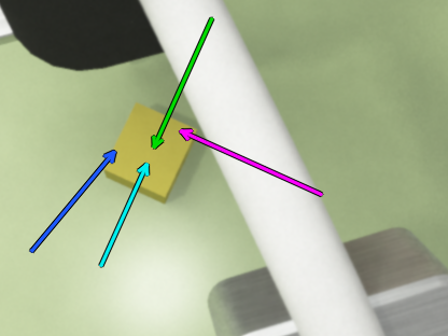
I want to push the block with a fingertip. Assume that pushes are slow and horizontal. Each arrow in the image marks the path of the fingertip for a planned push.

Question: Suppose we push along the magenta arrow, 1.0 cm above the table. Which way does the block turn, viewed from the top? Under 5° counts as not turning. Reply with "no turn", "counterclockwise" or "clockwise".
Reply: counterclockwise
